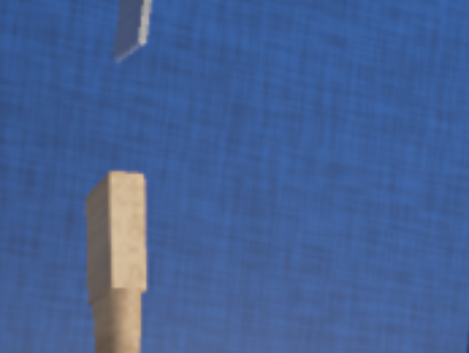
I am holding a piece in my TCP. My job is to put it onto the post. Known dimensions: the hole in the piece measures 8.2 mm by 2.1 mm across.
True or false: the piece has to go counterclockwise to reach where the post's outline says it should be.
False.
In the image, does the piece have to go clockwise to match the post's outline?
Yes.
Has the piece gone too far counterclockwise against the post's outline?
Yes
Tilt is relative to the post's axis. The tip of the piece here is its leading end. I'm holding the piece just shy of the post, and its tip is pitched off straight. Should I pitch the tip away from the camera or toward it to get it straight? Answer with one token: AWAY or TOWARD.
AWAY
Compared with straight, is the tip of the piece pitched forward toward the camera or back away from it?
The tip is pitched forward toward the camera.
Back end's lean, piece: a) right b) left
a
